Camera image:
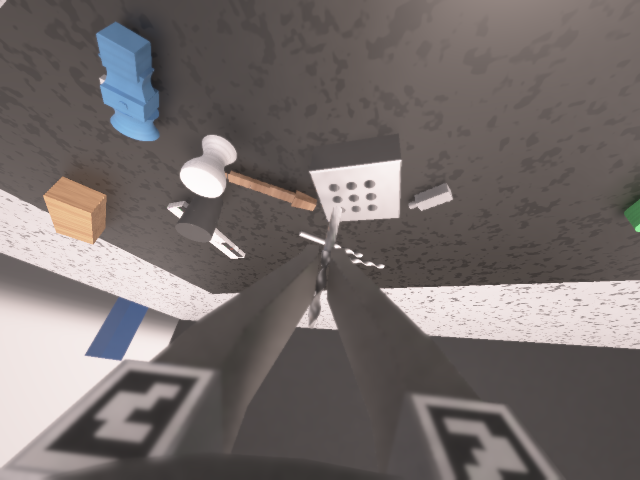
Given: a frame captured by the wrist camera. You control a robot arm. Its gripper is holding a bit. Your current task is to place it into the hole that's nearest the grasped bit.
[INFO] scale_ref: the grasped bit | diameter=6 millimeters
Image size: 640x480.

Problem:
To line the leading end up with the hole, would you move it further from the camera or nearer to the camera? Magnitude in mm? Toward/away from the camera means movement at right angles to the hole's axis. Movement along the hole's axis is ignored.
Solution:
further, 1.3 mm
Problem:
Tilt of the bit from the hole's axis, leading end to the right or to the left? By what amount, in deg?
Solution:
right, 5°
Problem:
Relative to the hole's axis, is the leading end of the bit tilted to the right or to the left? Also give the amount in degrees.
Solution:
right, 5°
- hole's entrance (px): (337, 199)
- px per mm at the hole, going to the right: 1.5
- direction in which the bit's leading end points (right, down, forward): [0.21, -0.83, 0.52]
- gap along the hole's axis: 8.7 mm
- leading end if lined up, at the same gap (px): (336, 209)
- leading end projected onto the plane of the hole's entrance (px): (338, 198)
